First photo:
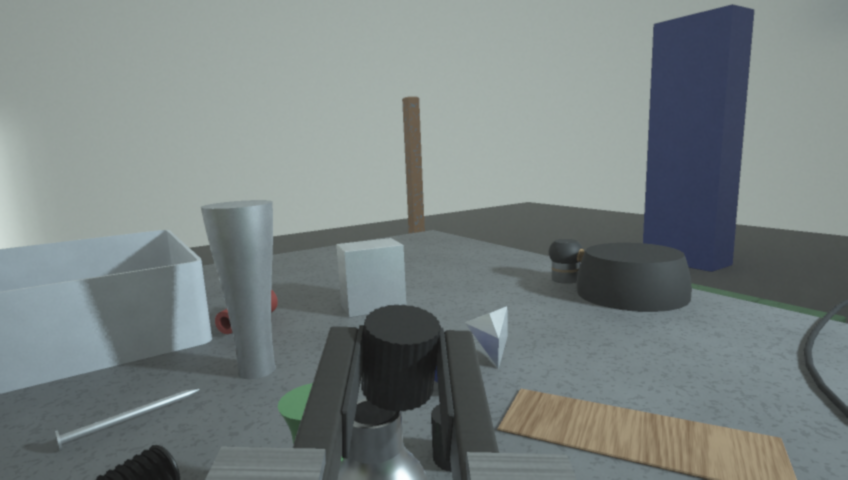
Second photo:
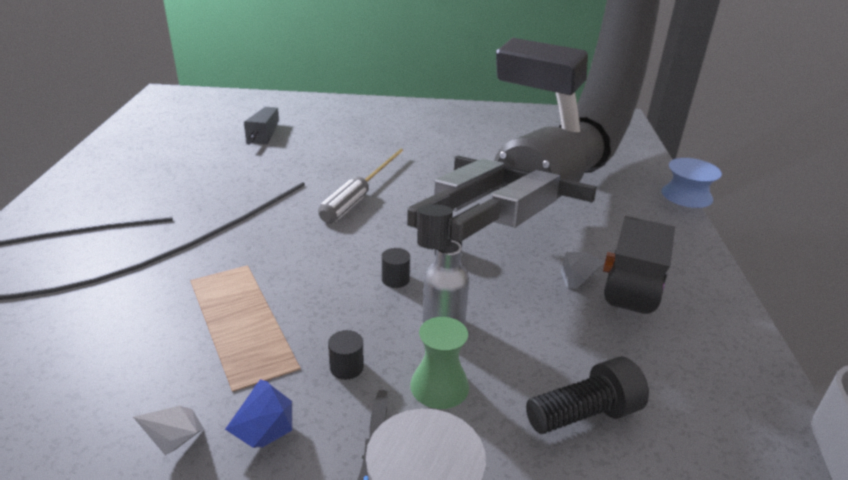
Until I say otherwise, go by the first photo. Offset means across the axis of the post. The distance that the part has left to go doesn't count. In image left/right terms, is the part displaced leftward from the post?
No
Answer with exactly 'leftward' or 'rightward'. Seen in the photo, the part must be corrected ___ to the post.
leftward
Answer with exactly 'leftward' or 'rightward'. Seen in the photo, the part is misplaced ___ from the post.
rightward
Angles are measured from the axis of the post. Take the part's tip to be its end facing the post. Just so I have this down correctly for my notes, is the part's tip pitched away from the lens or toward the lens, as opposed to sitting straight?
Away
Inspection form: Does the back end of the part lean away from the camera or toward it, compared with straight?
The back end leans 10° toward the camera.
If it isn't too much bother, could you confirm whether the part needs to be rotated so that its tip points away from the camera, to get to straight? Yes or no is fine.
No
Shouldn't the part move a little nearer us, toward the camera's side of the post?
Yes
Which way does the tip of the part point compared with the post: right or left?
Left
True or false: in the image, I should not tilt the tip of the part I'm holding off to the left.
True
